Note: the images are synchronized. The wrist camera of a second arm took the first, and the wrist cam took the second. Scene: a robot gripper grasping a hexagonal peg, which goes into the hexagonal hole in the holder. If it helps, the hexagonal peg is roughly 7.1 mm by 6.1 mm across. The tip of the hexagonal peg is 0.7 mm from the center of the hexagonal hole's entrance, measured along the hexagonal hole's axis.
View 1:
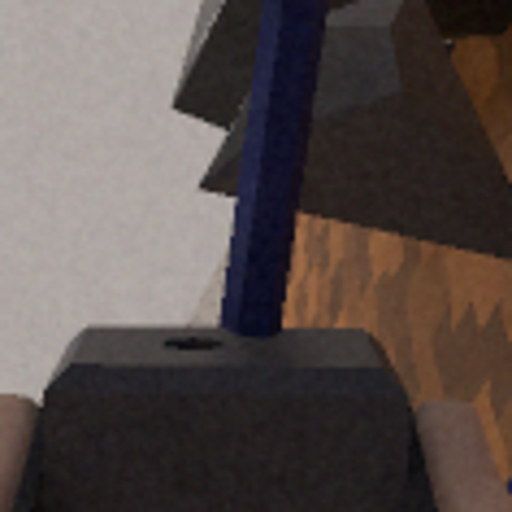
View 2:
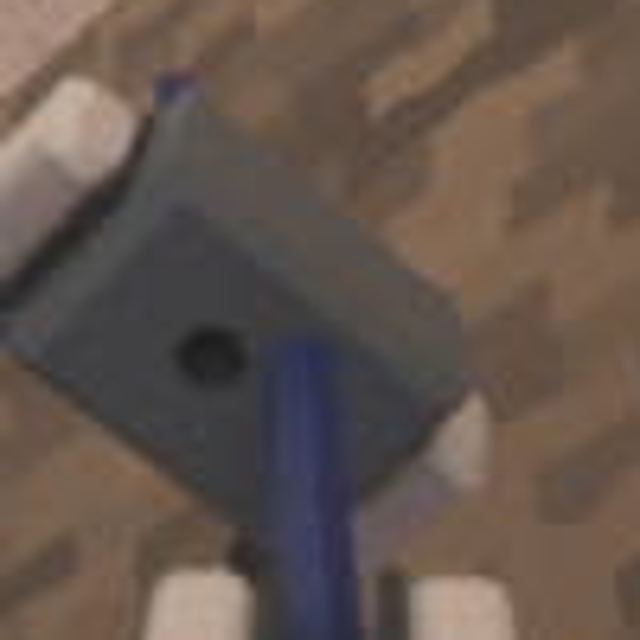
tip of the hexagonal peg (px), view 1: (249, 329)
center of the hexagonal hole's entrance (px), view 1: (193, 344)
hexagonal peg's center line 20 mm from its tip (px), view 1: (274, 153)
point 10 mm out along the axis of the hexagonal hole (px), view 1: (193, 252)
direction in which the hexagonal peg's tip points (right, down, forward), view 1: [-0.13, 0.98, 0.15]
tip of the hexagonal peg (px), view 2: (299, 362)
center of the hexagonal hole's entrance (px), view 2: (210, 358)
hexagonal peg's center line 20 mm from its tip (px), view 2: (309, 496)
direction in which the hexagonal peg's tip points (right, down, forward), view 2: [-0.03, -0.50, 0.87]
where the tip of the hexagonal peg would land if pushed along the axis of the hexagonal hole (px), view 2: (299, 359)
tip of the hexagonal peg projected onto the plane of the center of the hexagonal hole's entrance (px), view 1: (249, 335)
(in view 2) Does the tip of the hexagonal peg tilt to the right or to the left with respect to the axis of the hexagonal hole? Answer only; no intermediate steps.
left
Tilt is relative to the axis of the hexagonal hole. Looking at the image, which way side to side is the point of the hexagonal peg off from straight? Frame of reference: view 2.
Left
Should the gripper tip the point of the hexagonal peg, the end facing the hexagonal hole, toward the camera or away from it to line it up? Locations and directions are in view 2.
Away from it
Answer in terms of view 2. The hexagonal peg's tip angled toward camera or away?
toward
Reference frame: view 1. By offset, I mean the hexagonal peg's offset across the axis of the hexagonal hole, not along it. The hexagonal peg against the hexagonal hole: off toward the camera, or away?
away
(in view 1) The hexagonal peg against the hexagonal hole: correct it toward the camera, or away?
toward the camera
